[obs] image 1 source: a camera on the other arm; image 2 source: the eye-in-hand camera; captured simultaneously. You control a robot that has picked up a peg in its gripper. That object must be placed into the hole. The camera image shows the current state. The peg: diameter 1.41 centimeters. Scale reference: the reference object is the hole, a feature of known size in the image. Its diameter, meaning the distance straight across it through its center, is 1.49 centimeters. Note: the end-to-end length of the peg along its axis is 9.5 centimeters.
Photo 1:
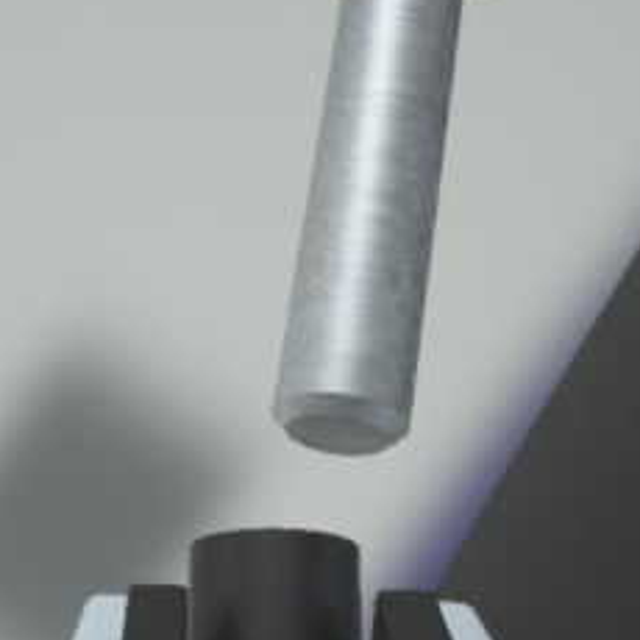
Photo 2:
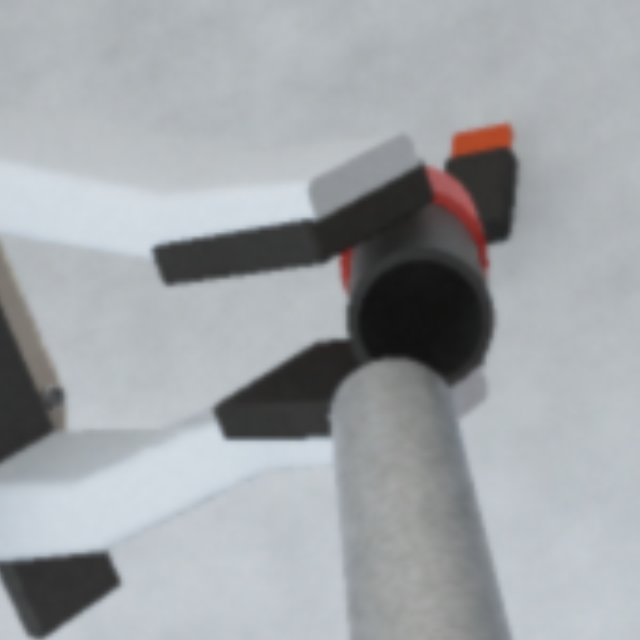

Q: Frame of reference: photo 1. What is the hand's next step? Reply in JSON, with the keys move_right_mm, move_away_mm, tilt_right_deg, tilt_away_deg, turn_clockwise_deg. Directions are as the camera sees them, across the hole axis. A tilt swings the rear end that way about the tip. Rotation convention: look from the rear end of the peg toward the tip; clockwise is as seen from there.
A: {"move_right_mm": -6.6, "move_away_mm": 5.0, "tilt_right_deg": -9, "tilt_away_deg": -2, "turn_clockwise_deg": 0}
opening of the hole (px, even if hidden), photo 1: (273, 549)
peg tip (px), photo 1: (337, 436)
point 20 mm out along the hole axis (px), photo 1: (273, 371)
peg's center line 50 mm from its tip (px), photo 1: (395, 40)
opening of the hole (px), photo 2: (420, 322)
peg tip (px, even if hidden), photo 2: (391, 410)
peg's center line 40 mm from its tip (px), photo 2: (423, 603)
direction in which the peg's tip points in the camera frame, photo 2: [-0.06, -0.53, 0.85]
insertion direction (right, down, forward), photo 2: [0.00, -0.40, 0.92]
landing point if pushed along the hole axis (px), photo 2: (390, 383)
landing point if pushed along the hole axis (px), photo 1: (339, 537)
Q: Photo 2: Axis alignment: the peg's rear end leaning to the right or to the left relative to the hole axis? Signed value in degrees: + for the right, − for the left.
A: 3
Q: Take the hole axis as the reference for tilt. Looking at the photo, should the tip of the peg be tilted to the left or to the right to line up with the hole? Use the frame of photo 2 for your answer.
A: To the right.
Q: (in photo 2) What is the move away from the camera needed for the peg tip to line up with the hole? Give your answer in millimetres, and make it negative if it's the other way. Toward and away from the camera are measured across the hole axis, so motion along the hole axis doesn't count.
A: -7
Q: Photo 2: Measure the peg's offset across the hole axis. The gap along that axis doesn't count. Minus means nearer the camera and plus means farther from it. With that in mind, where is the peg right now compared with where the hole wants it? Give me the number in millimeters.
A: +7 mm
